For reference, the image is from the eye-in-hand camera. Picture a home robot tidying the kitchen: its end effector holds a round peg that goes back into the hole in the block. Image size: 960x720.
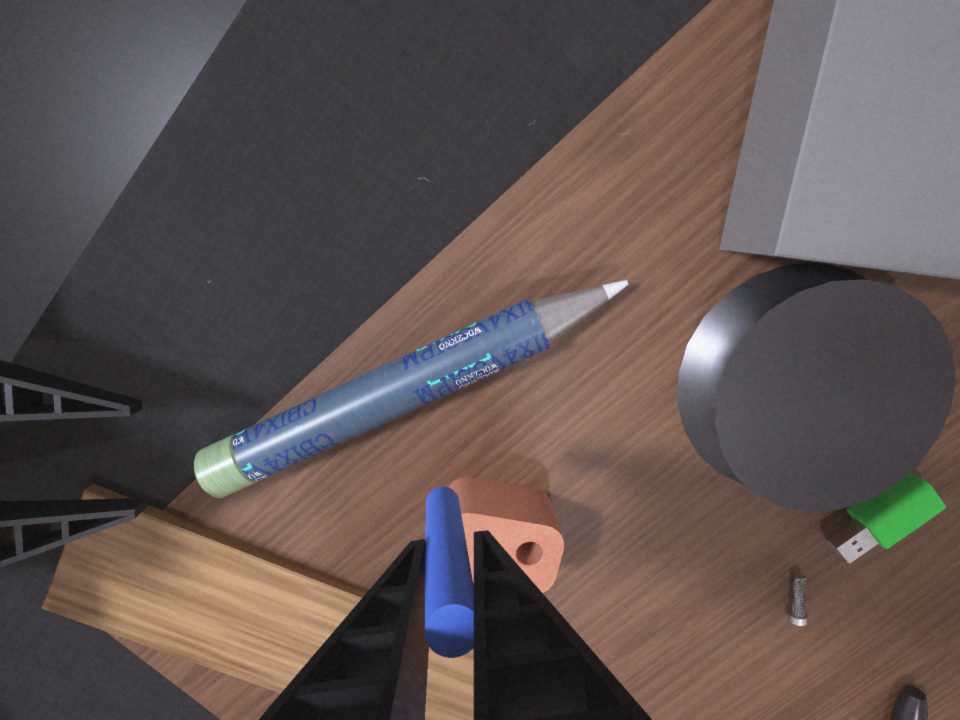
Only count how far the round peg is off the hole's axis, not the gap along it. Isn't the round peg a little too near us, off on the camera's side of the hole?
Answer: Yes
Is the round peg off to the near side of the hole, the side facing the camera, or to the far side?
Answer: near
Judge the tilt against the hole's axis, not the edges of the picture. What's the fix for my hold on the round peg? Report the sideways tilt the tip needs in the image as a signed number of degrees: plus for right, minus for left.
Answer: 4°
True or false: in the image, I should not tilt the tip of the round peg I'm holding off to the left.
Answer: True
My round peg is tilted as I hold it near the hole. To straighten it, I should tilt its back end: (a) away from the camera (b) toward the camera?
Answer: a
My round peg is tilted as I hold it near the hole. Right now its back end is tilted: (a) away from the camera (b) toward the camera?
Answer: b
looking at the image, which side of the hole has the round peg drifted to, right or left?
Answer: left
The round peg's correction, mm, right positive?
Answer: 20.8 mm
